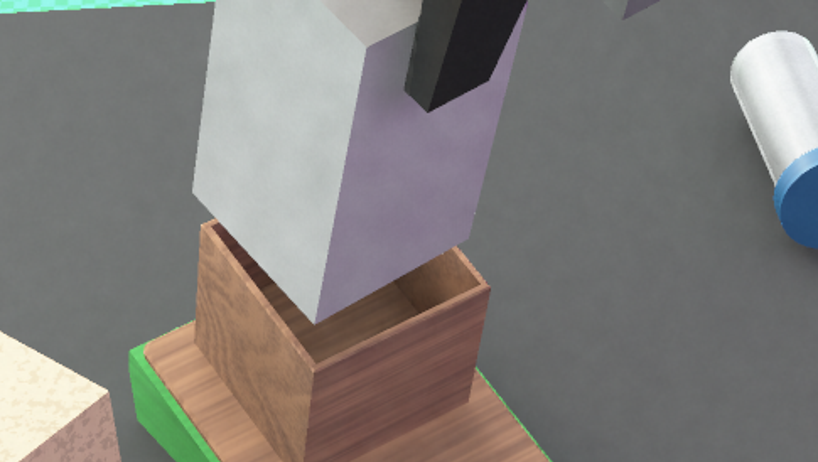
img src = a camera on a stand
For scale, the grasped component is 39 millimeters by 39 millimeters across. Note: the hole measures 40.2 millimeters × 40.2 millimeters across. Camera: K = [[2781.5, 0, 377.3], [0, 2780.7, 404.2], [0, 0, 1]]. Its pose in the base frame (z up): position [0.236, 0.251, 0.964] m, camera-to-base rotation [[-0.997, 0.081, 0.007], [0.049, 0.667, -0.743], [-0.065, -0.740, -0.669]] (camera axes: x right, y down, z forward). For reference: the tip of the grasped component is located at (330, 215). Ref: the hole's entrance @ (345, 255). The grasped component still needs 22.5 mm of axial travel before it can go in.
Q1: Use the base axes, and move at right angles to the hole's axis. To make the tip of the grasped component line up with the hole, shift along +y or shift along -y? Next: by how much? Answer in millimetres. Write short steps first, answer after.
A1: Move right ≈ 3.9 mm, along [-0.98, 0.11, -0.17]
Move farther from the camera ≈ 8.3 mm, along [-0.15, -0.97, 0.21]
y: 3.9 × 0.11 + 8.3 × -0.97 = -7.6 mm
=> -y, 7.6 mm

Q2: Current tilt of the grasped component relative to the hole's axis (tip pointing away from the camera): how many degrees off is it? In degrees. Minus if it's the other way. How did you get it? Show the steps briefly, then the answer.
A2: Tip at (330, 215)
50 mm back along its center line: (363, 41)
If it were straight, that would be at (350, 43)
The difference has a component of 4.5 px farther from the camera
At about 4.09 px/mm, that's 4.5 / 4.09 = 1.1 mm
Its tail end leans asin(1.1 / 50) = 1° that way, so its tip points closer to the camera
=> -1

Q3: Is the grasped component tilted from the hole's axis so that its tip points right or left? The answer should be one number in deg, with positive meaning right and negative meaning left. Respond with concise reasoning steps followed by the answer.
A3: Tip at (330, 215)
50 mm back along its center line: (363, 41)
If it were straight, that would be at (350, 43)
The difference has a component of 12.2 px right
At about 5.5 px/mm, that's 12.2 / 5.5 = 2.2 mm
Its tail end leans asin(2.2 / 50) = 3° that way, so its tip points left
=> -3

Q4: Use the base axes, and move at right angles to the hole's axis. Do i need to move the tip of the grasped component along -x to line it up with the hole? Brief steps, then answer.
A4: Move right ≈ 3.9 mm, along [-0.98, 0.11, -0.17]
Move farther from the camera ≈ 8.3 mm, along [-0.15, -0.97, 0.21]
x: 3.9 × -0.98 + 8.3 × -0.15 = -5.1 mm
=> Yes

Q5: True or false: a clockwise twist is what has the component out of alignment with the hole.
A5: False

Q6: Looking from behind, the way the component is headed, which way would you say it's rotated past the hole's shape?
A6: Counterclockwise.

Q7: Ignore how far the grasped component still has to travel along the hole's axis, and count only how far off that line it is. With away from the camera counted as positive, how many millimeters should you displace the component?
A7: 8.3 mm

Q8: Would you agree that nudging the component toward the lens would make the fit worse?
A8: Yes

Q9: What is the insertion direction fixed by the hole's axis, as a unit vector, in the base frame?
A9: [0.14, -0.23, -0.96]

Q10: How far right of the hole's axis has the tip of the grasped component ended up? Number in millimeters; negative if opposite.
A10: -3.9

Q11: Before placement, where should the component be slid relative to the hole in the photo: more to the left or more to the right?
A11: It should be slid more to the right.

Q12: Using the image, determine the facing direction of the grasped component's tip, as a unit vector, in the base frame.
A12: [0.18, -0.22, -0.96]
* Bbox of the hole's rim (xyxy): [210, 152, 481, 364]
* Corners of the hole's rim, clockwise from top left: (210, 226), (373, 152), (481, 284), (316, 364)
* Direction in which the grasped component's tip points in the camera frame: [-0.13, 0.58, 0.80]
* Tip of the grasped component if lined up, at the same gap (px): (354, 185)
